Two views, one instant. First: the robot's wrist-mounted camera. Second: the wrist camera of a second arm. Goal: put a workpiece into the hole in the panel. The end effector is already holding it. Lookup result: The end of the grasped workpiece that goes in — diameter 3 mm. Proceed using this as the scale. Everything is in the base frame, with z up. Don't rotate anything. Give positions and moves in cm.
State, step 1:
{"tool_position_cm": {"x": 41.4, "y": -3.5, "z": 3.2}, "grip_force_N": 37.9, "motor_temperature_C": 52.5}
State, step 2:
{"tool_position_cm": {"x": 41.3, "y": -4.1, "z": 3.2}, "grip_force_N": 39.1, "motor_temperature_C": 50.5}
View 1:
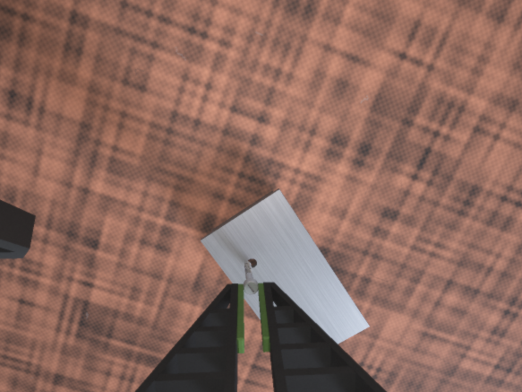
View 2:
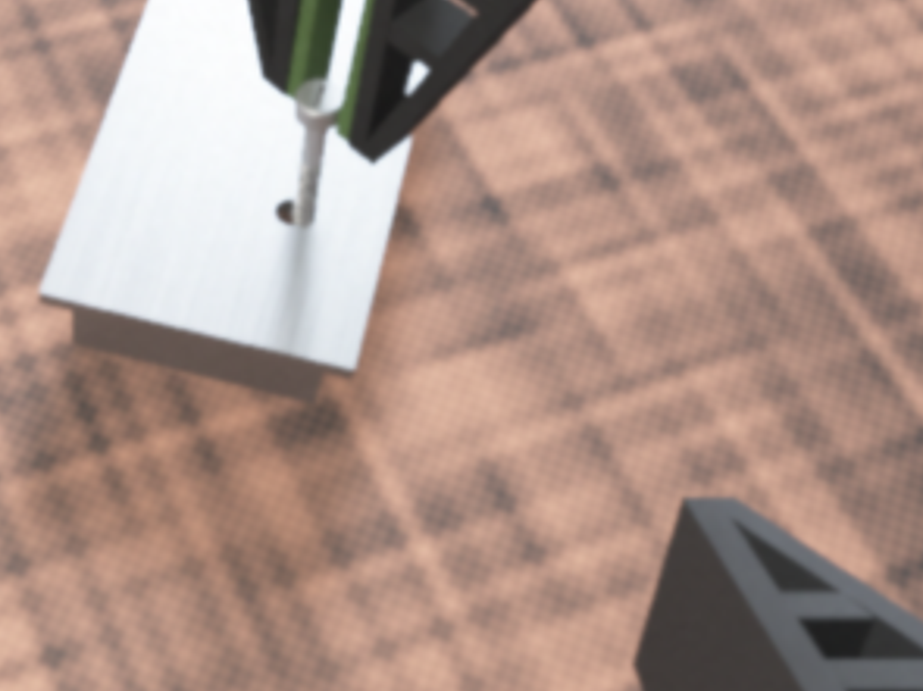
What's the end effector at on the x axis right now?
41.3 cm
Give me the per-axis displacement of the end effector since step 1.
{"x": -0.1, "y": -0.6, "z": 0.0}
